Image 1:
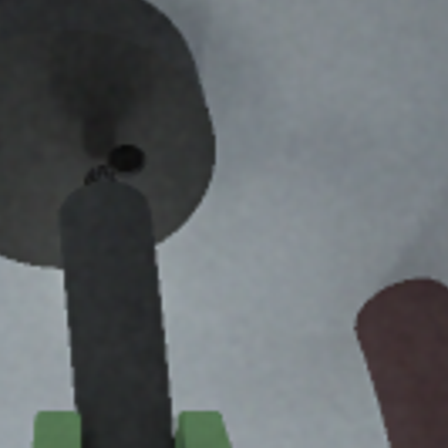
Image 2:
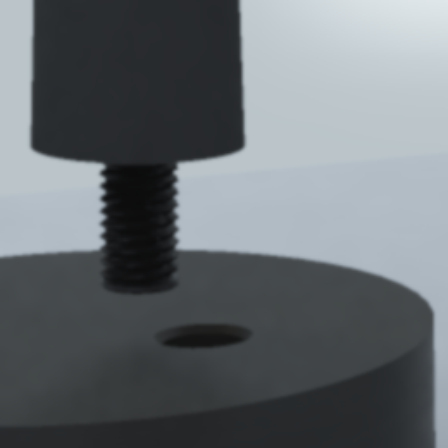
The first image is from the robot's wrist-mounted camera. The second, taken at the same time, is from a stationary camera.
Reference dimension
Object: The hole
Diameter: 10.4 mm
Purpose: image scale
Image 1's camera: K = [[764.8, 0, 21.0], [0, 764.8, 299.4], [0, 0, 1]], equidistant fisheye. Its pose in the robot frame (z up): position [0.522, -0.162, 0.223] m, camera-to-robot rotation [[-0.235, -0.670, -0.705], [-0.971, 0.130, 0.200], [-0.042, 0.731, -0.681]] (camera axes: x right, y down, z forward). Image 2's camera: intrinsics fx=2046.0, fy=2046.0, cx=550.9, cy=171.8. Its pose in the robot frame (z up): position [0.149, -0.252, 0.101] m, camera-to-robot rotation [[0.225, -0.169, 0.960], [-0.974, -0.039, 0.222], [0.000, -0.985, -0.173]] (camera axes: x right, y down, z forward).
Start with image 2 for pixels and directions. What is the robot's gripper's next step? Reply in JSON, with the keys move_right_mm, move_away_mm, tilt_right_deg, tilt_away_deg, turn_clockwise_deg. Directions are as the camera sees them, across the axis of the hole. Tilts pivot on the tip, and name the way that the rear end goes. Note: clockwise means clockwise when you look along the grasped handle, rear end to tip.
{"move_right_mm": 7.6, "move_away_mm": -3.0, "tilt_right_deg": -2, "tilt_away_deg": 1, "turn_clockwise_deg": 0}
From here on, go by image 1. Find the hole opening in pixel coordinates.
(126, 160)
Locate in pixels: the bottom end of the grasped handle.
(100, 178)
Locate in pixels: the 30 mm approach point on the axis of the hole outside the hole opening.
(132, 226)
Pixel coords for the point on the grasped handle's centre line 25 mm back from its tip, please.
(106, 234)
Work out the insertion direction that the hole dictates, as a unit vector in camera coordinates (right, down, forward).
[0.04, -0.73, 0.68]
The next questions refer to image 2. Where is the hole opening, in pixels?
(203, 335)
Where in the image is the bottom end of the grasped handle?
(140, 285)
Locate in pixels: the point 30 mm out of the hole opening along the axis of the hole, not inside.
(195, 99)
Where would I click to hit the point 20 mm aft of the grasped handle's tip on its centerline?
(138, 128)
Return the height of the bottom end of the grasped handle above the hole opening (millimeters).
6.1 mm
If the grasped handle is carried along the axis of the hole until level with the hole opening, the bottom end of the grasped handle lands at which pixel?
(141, 332)
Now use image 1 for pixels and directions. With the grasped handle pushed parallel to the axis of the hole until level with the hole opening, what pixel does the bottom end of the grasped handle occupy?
(99, 165)
